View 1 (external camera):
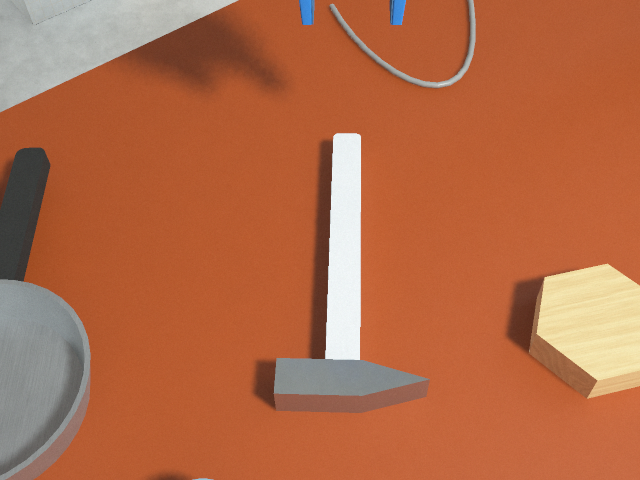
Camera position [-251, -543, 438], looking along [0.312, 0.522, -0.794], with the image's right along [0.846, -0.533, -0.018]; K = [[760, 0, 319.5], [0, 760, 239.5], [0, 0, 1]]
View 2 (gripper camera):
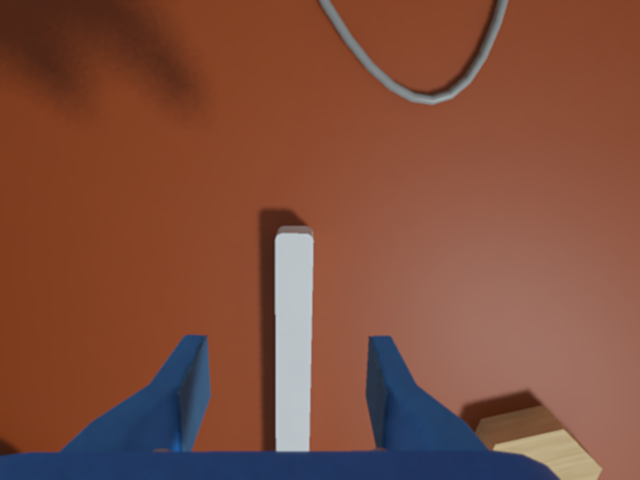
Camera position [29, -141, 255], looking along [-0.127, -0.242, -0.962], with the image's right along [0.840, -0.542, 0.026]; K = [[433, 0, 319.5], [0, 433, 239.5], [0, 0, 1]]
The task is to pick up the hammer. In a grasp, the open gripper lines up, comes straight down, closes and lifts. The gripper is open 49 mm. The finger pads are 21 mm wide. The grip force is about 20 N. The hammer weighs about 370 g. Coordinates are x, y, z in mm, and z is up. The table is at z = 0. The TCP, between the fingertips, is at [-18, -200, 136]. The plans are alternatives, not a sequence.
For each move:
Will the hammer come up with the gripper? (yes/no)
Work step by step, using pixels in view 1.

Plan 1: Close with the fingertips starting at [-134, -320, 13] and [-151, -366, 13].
Open fingertips: [301, 331] and [316, 400]
Their height above the table: 13 mm
Way in: a finger hits the hammer at [333, 390].
Answer: no

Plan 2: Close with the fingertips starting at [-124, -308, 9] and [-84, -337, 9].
Open fingertips: [305, 314] and [379, 317]
Their height above the table: 9 mm
Way in: clear.
The fingers overlap it by 9 mm from their tips.
Width at the pads: 21 mm
Once gripped, the pads press on it head-on.
Weight: about 370 g
Center of mass: [338, 365], 38 mm horizontally from the middle of where it's gripped
The pads can hold that.
Answer: yes

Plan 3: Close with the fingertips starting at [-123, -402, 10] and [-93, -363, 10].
Open fingertips: [389, 426] and [392, 353]
Their height above the table: 10 mm
Way in: clear.
The fingers overlap it by 14 mm from their tips.
Width at the pads: 19 mm
Once gripped, the pads press on it about 15° from head-on.
Weight: about 370 g
Center of mass: [338, 365], 35 mm horizontally from the middle of where it's gripped
The pads can hold that.
Answer: yes

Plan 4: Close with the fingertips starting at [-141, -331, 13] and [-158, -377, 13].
Open fingertips: [301, 350] and [316, 421]
Their height above the table: 13 mm
Way in: clear.
The fingers overlap it by 11 mm from their tips.
Width at the pads: 29 mm
Once gripped, the pads press on it head-on.
Weight: about 370 g
Center of mass: [338, 365], 23 mm horizontally from the middle of where it's gripped
The pads can hold that.
Answer: yes

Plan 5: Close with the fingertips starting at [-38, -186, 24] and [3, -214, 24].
Open fingertips: [317, 138] and [381, 138]
Their height above the table: 24 mm
Way in: clear.
Between the pads: nothing. They close 6 mm short of it.
Answer: no

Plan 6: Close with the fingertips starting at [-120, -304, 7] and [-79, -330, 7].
Open fingertips: [307, 309] and [380, 308]
Their height above the table: 7 mm
Way in: clear.
The fingers overlap it by 11 mm from their tips.
Width at the pads: 21 mm
Once gripped, the pads press on it head-on.
Weight: about 370 g
Center of mass: [338, 365], 45 mm horizontally from the middle of where it's gripped
The pads can hold that.
Answer: yes

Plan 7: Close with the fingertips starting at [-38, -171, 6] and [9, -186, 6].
Open fingertips: [308, 142] and [367, 131]
Their height above the table: 6 mm
Way in: clear.
The fingers overlap it by 12 mm from their tips.
They meet a corner or a slope.
That's too steep for friction to hold.
Answer: no

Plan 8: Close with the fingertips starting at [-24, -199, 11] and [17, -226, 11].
Open fingertips: [341, 152] and [405, 153]
Their height above the table: 11 mm
Way in: a finger hits the hammer at [341, 136].
Answer: no
